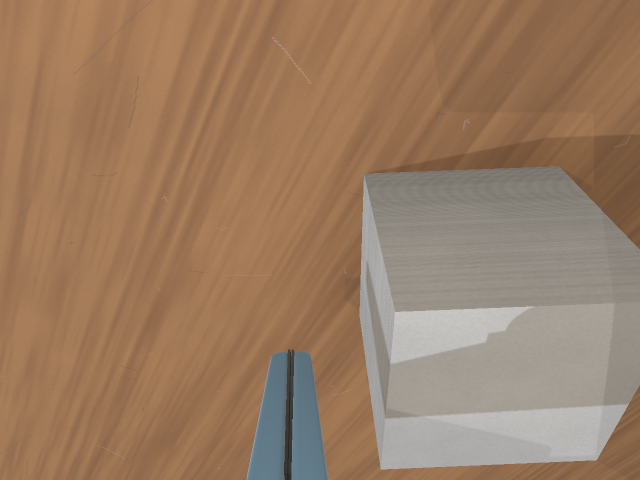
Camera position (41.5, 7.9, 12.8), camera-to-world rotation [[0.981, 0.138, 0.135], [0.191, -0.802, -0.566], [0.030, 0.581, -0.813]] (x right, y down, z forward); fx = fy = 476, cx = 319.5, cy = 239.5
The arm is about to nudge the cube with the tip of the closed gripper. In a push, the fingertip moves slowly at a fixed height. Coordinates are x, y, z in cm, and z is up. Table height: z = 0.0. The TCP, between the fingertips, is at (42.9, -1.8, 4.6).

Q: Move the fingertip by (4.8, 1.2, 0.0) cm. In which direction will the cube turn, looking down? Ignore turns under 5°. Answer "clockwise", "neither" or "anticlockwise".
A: neither

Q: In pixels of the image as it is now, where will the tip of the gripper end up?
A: (479, 351)

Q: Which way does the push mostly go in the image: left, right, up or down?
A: right

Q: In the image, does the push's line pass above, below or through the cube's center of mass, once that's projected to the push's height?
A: Through it

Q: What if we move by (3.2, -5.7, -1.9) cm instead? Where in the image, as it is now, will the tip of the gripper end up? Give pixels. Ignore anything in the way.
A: (354, 431)

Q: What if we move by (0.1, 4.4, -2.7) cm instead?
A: (323, 165)
